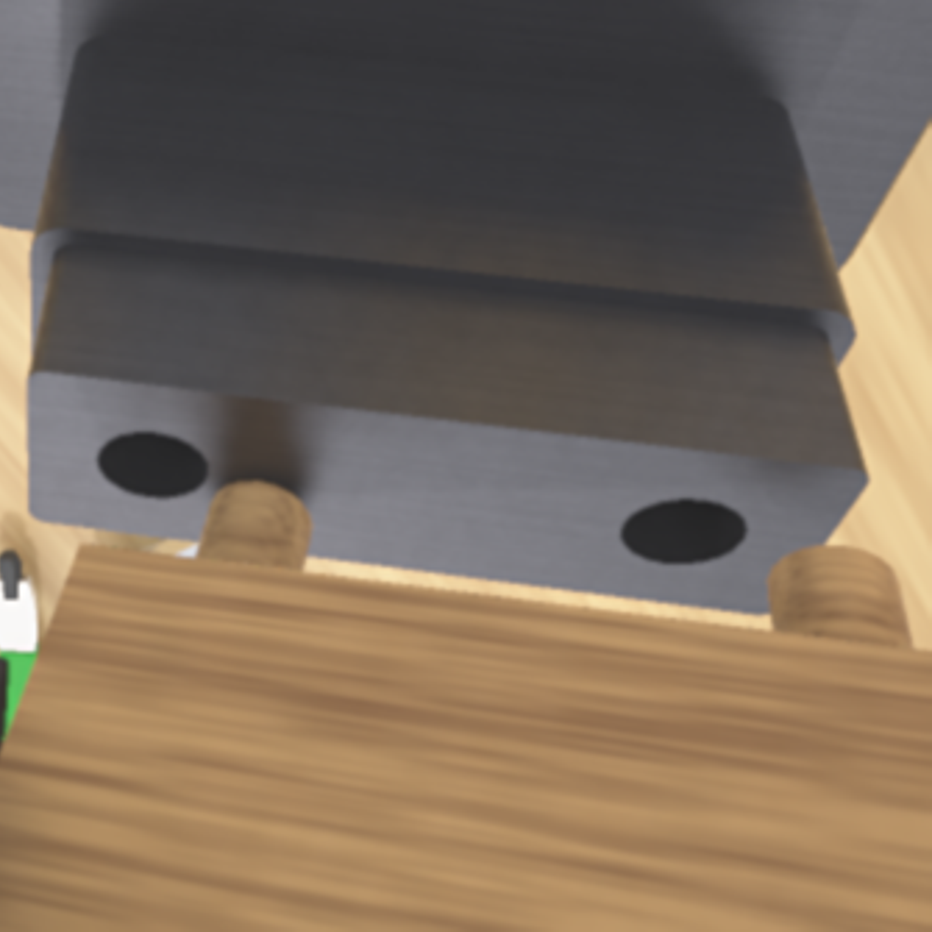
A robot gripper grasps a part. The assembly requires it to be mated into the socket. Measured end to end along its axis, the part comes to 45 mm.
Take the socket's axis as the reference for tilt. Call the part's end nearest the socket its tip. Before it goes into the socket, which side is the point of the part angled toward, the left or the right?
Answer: It's angled toward the right.
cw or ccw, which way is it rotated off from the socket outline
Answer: ccw
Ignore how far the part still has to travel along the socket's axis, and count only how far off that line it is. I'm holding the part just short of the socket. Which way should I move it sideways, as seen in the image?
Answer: Left.
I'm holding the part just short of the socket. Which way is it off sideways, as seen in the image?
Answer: Right.
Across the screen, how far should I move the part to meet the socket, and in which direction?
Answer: 8.8 mm to the left
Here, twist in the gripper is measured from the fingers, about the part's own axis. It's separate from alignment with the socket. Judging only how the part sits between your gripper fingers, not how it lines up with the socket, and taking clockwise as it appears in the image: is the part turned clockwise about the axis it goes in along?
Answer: No
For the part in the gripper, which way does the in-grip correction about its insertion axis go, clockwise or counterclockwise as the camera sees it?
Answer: clockwise
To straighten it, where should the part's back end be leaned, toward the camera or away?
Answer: It should be leaned away from the camera.
